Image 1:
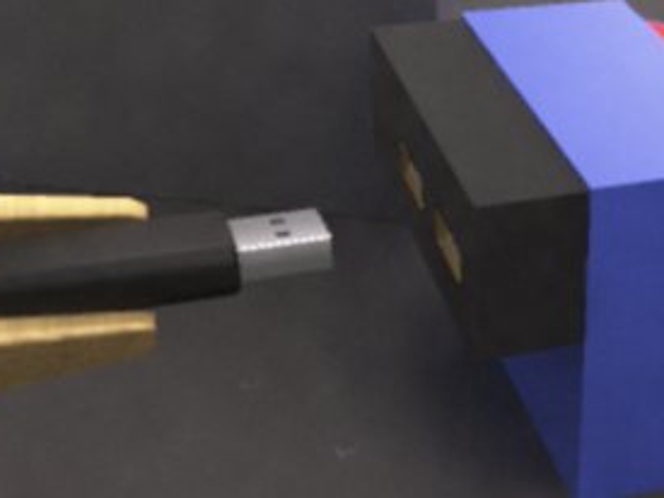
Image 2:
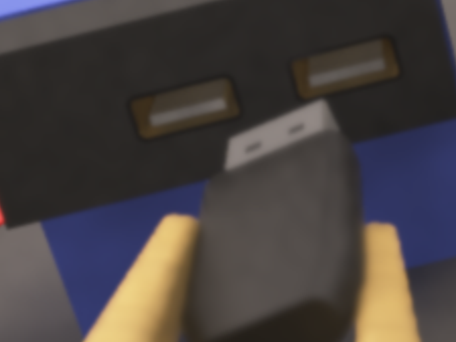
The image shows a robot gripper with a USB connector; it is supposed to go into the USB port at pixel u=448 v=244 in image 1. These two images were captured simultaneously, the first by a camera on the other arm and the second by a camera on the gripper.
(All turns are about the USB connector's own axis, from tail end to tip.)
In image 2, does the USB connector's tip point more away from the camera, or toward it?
away
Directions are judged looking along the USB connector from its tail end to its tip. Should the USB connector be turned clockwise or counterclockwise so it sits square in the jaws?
clockwise
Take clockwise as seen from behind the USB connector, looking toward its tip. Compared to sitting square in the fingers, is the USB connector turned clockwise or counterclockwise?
counterclockwise
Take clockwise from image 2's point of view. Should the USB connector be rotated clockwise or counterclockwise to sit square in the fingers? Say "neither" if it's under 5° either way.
clockwise
